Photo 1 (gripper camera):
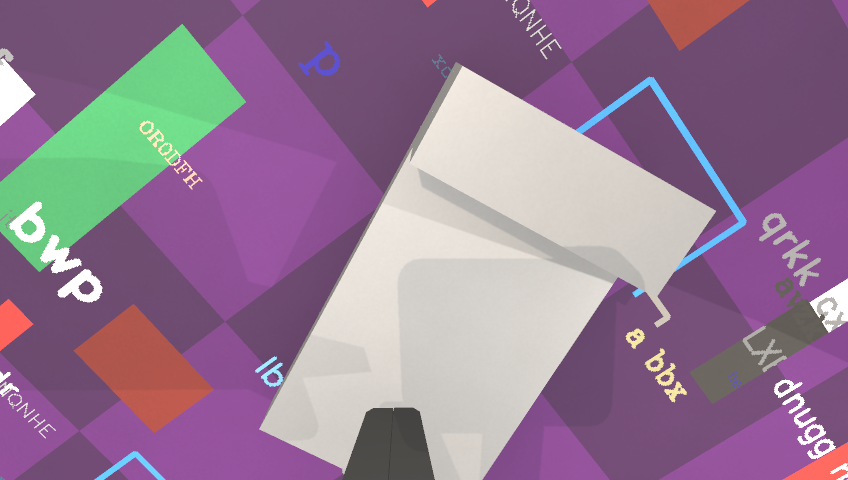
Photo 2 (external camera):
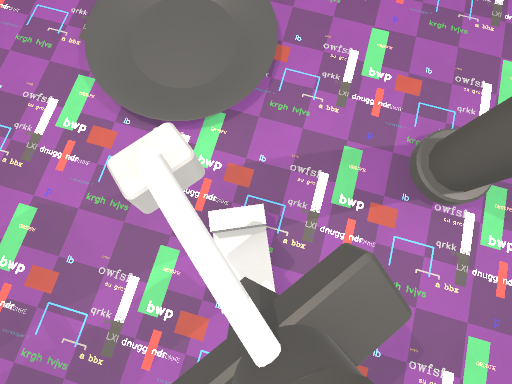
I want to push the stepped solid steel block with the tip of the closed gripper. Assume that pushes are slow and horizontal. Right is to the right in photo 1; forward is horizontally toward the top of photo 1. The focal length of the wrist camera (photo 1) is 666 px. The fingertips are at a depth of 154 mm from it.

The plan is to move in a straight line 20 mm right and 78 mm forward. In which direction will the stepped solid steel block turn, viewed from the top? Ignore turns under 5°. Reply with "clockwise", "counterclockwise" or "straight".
clockwise

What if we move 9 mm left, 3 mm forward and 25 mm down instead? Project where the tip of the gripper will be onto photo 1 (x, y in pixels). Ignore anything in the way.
(364, 355)

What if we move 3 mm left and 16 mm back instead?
(383, 474)

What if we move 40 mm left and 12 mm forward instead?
(218, 366)
